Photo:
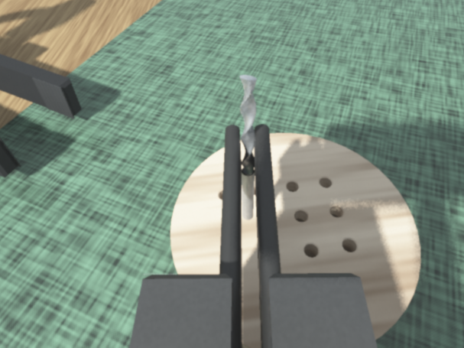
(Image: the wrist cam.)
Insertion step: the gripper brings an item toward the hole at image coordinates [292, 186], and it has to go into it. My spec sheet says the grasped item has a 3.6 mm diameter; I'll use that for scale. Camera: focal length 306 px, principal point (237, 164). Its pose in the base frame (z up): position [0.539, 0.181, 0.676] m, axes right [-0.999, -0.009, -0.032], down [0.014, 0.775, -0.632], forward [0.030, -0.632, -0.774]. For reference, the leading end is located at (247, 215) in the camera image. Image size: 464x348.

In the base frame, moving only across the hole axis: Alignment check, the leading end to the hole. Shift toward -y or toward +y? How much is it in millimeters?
-y, 18.8 mm
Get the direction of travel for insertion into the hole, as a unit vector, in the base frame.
[0.00, 0.00, -1.00]
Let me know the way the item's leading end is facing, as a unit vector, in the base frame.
[0.01, 0.02, -1.00]
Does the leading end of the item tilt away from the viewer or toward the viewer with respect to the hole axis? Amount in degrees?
Toward, 1°
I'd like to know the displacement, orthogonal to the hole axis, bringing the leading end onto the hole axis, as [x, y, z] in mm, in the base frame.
[-17.7, -18.8, 0.0]
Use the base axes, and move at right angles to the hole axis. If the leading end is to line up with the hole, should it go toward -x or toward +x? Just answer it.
-x
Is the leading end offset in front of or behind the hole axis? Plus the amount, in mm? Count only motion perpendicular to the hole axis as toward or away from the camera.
In front, 21.2 mm
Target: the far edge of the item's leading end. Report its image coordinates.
(248, 211)
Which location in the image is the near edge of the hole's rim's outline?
(292, 191)
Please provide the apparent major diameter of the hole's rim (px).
13 px
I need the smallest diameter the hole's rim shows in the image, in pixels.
10 px
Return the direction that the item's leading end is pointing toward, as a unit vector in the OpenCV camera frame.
[0.02, 0.65, 0.76]
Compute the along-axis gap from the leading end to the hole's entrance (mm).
10.1 mm
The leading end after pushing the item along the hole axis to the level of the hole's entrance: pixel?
(248, 230)
